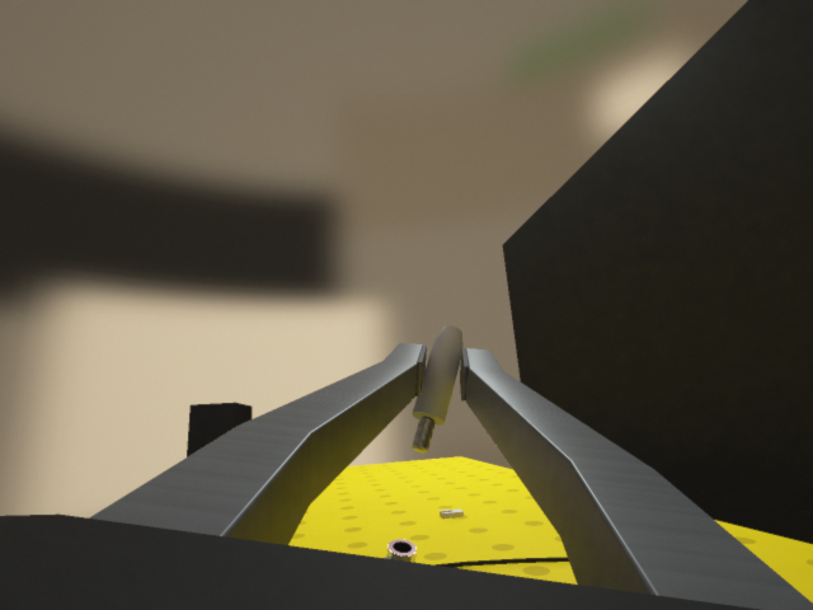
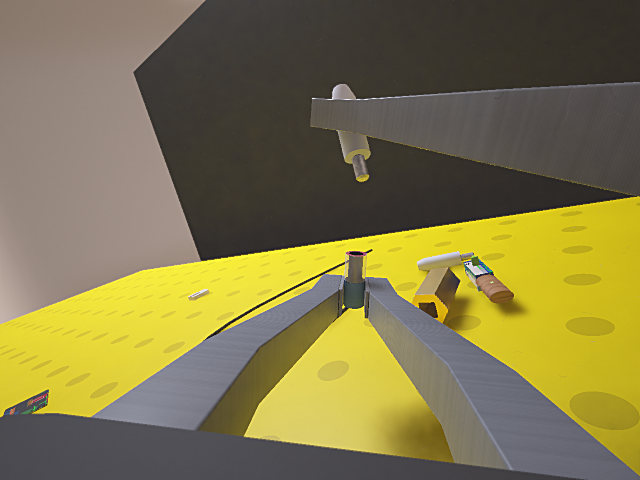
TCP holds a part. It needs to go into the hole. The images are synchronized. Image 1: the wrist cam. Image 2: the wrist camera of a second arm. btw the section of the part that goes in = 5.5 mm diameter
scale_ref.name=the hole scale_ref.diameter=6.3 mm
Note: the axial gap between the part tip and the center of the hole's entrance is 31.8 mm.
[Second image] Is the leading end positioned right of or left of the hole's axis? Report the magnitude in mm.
right, 1 mm

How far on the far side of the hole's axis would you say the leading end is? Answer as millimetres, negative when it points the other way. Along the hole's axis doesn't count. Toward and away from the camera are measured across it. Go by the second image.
+1

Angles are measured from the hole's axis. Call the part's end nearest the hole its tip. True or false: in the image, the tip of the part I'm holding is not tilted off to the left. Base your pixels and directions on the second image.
True

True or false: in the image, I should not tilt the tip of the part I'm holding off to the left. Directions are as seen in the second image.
False

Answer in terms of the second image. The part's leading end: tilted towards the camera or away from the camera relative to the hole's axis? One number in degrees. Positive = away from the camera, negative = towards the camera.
-29
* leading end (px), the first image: (419, 450)
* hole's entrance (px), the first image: (402, 547)
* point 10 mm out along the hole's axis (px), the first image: (405, 516)
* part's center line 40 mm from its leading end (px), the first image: (448, 344)
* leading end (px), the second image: (363, 179)
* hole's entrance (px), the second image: (356, 253)
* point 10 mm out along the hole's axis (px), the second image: (357, 231)
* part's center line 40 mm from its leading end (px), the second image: (343, 100)
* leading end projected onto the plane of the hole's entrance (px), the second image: (359, 252)
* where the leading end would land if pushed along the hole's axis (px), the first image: (408, 548)

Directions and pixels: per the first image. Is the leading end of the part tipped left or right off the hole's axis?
left

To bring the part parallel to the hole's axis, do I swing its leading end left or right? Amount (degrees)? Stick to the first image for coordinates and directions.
right, 9 deg
